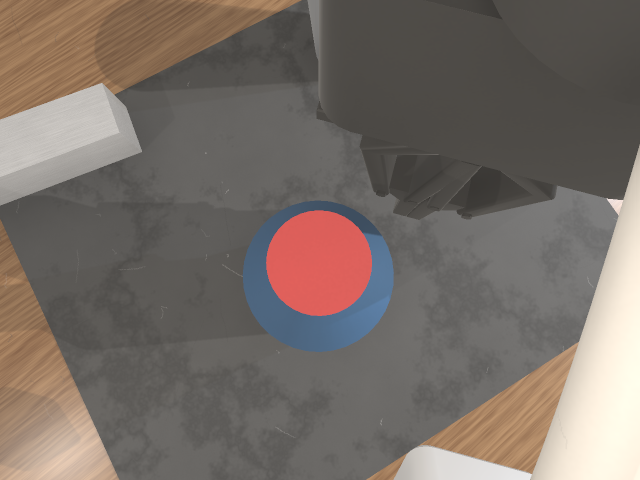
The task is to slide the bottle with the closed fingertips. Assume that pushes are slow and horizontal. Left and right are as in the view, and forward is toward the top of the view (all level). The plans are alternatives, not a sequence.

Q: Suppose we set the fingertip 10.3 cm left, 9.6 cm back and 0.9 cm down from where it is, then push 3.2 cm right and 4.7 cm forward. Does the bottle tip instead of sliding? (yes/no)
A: no

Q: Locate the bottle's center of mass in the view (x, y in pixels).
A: (318, 279)

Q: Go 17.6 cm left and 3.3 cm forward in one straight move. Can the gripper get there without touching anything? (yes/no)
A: yes

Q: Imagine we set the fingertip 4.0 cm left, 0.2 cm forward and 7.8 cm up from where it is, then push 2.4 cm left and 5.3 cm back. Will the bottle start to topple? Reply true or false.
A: true

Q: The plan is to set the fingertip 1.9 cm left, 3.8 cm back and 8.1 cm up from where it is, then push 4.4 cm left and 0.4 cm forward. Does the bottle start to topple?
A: Yes

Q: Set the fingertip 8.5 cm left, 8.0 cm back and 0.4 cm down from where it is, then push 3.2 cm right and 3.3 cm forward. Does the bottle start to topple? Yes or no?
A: No
